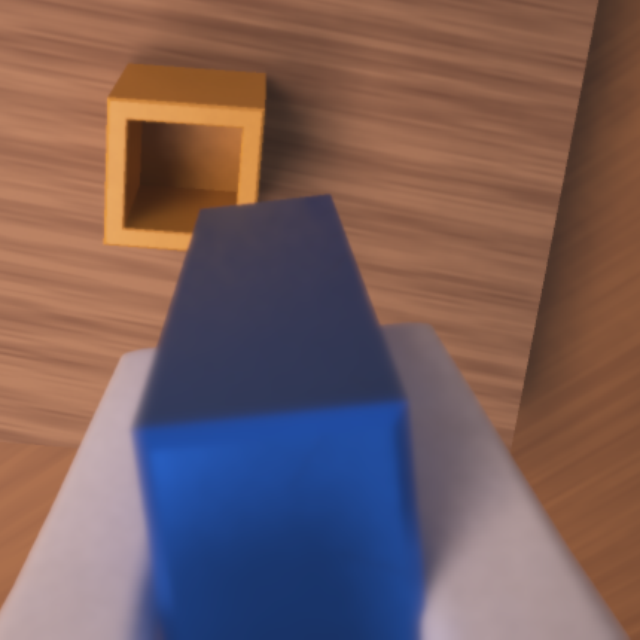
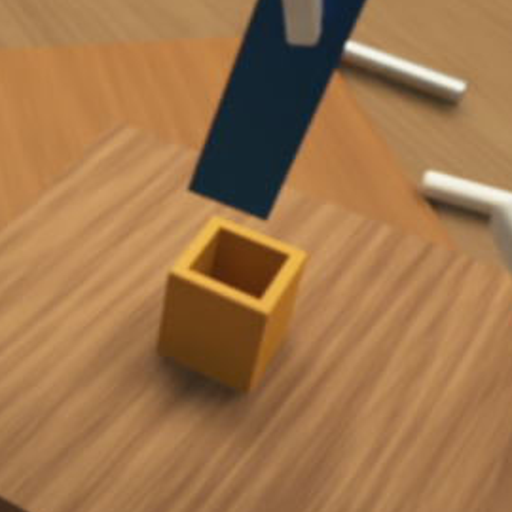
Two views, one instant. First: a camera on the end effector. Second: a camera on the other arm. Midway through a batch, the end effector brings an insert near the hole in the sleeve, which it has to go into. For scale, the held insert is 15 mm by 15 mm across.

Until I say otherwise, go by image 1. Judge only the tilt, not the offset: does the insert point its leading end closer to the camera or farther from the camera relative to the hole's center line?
Farther

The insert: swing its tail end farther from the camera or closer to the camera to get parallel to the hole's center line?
Farther

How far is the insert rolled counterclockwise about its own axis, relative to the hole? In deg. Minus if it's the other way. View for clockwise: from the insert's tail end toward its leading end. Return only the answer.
+11

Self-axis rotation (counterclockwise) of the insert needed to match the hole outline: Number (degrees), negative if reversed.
-11
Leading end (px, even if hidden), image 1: (272, 263)
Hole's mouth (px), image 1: (181, 179)
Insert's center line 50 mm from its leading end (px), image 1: (278, 416)
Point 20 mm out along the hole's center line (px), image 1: (170, 226)
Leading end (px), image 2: (234, 184)
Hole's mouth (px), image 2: (239, 261)
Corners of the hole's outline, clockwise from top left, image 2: (220, 226), (290, 254), (260, 300), (187, 268)
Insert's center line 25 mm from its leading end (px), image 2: (278, 76)
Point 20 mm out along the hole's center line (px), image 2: (255, 186)
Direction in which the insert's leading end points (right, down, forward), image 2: [-0.17, 0.72, 0.68]
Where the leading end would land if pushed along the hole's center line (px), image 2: (211, 297)
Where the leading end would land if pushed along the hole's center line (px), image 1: (271, 188)

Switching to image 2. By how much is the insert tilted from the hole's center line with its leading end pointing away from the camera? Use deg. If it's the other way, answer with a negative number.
+2

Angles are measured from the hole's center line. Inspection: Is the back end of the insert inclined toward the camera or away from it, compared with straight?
The back end is inclined 2° toward the camera.
